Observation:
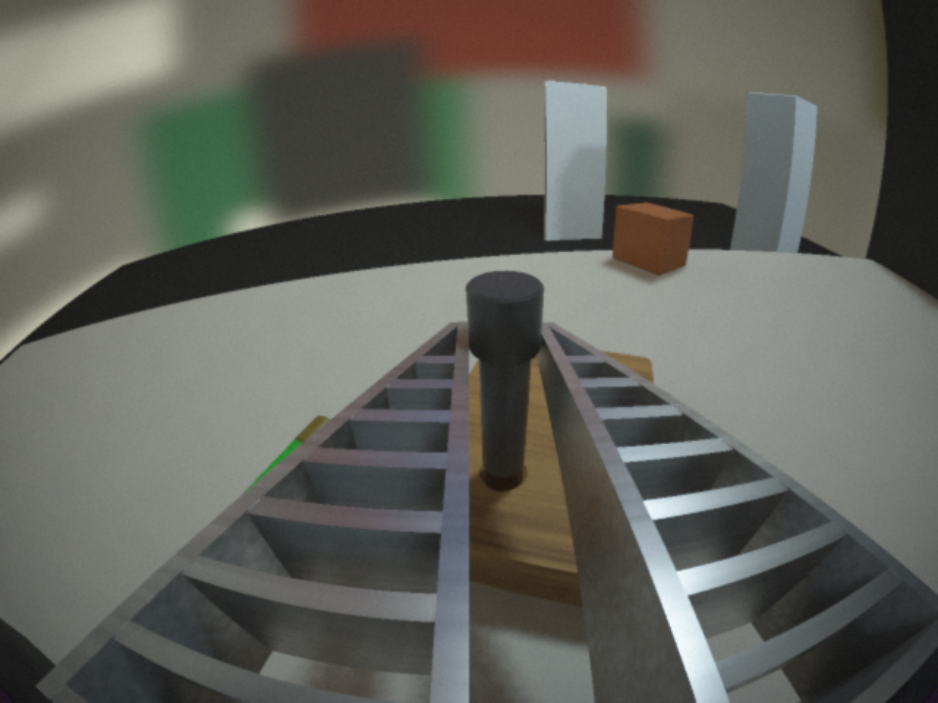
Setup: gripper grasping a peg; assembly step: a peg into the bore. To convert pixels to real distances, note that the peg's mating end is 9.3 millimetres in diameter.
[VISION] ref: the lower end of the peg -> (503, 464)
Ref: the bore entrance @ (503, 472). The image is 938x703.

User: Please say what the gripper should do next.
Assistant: It's lined up and straight, so push it straight in.
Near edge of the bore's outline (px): (503, 489)
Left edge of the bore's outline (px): (482, 472)
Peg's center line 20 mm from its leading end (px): (504, 395)
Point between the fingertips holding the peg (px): (502, 333)
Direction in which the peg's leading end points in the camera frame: [0.05, 0.84, 0.54]
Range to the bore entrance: 8.9 cm
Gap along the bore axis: 3.0 mm
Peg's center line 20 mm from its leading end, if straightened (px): (504, 395)
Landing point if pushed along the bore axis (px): (503, 472)
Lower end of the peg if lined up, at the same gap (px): (503, 464)
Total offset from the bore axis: 0.1 mm
